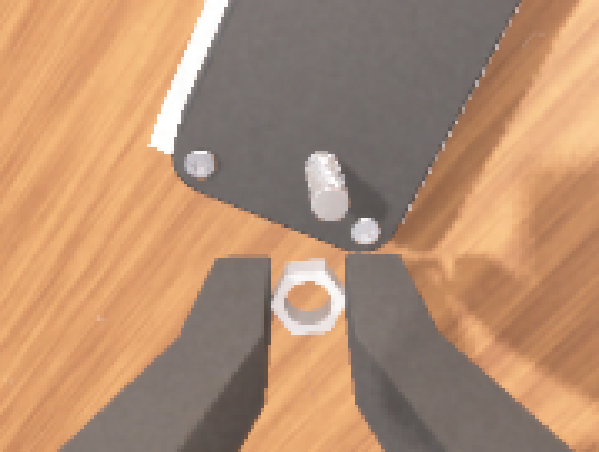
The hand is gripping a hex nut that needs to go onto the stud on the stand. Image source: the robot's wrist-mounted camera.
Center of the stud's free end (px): (330, 204)
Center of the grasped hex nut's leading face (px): (308, 289)
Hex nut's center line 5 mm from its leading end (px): (308, 303)
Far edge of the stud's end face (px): (333, 221)
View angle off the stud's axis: 23°
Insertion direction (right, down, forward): [-0.08, -0.38, 0.92]
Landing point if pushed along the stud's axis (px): (305, 270)

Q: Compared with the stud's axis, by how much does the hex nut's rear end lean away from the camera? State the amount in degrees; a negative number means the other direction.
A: -5

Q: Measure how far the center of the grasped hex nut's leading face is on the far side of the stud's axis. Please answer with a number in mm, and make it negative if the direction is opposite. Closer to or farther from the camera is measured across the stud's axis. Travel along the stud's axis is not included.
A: +10

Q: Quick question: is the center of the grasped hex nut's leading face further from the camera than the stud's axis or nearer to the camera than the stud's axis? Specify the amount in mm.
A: 10 mm further
